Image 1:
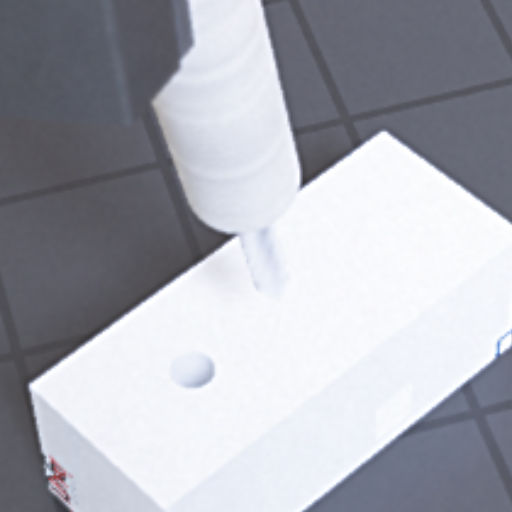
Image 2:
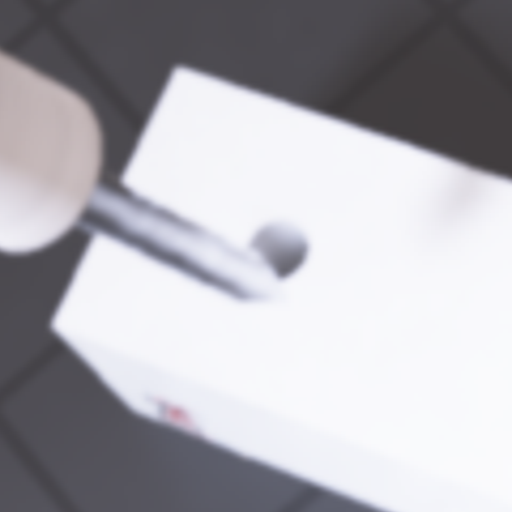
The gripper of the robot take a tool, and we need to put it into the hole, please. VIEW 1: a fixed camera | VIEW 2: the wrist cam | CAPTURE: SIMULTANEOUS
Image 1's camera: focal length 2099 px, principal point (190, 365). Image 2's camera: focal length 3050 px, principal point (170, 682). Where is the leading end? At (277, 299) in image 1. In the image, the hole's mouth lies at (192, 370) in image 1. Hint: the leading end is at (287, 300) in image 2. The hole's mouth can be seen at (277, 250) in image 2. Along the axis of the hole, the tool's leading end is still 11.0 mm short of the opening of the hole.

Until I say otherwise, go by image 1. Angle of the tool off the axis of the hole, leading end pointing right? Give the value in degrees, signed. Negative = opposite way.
6

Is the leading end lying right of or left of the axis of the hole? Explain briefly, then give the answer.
Leading end at (277, 299), hole at (192, 370)
Gap along the axis ≈ 11.0 mm
Pushed straight in, it lands at (280, 365)
Its miss has a component of 87.4 px right
Scale that way ≈ 9.54 px/mm
Offset = 87.4 / 9.54 = 9.2 mm
Answer: Right

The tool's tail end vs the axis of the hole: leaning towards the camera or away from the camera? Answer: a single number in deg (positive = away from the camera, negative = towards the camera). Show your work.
If it were straight, the tool would be seen about 39° from end-on
It's seen about 23° from end-on
Its tail end leans 39 - 23 = 16° towards the camera, so its leading end points away from the camera
Answer: -16

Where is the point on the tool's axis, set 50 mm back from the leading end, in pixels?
(207, 63)

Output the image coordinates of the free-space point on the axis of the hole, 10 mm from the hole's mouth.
(187, 310)

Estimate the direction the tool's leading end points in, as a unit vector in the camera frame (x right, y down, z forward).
[0.15, 0.34, 0.93]

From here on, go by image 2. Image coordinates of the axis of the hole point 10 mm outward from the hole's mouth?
(240, 197)

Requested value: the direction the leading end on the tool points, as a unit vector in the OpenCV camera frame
[0.58, 0.18, 0.80]

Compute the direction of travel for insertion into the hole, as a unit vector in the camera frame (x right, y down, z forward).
[0.30, 0.23, 0.93]

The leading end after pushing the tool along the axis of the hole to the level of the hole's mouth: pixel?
(327, 354)

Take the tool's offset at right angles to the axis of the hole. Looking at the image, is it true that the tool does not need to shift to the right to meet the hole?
Yes
